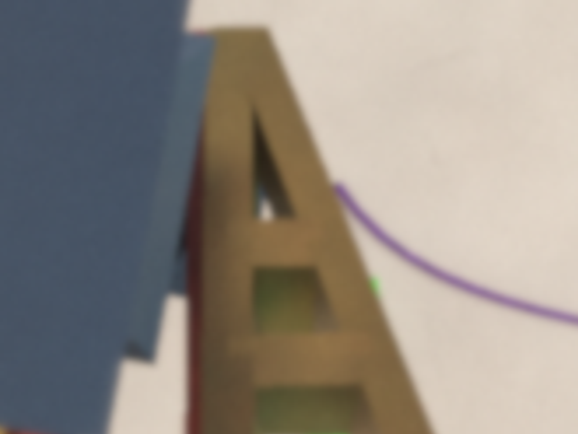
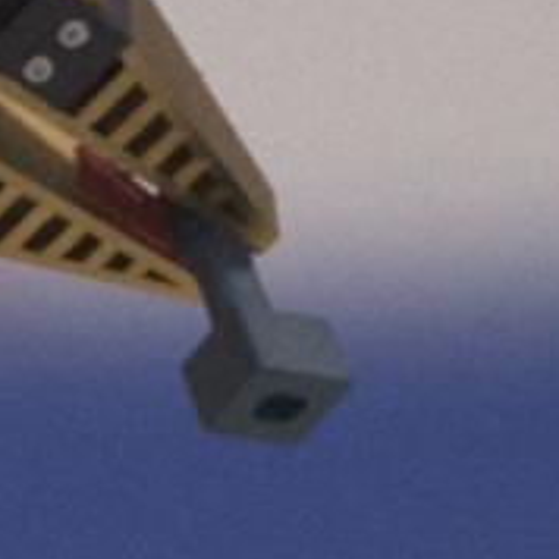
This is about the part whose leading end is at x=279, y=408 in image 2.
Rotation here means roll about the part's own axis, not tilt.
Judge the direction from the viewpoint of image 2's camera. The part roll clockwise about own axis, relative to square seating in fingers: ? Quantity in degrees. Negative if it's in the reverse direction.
-12
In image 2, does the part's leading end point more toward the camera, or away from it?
toward
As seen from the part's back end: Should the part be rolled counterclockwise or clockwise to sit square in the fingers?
counterclockwise
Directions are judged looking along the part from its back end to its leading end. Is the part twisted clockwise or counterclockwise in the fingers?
clockwise
